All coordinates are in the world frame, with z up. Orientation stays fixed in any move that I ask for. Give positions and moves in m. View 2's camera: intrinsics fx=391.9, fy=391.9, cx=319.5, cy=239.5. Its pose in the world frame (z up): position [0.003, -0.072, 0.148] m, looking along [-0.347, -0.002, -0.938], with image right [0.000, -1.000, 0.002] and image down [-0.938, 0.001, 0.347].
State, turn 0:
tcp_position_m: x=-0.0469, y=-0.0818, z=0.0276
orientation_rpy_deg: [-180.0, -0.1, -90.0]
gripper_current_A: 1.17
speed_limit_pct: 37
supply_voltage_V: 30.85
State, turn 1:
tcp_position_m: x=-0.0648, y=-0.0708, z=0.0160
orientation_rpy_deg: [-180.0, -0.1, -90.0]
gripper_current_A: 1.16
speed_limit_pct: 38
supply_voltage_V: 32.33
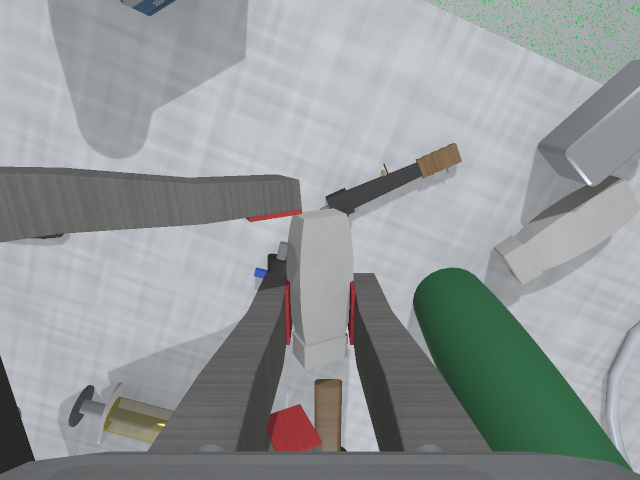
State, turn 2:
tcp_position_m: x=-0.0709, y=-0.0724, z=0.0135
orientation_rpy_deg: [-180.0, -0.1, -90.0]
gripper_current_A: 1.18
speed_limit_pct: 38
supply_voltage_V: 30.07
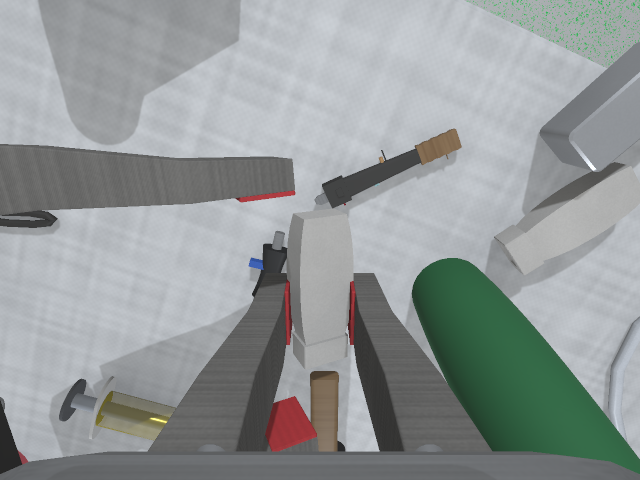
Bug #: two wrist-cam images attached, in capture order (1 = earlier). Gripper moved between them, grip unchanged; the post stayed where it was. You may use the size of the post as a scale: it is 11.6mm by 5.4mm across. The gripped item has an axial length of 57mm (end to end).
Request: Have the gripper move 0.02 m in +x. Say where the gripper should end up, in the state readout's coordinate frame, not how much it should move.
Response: x=-0.0509, y=-0.0724, z=0.0135
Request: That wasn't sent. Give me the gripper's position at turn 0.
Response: x=-0.0469, y=-0.0818, z=0.0276
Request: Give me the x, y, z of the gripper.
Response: x=-0.0709, y=-0.0724, z=0.0135
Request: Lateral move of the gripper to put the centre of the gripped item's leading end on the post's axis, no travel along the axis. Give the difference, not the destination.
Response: x=0.0000, y=-0.0017, z=-0.0025
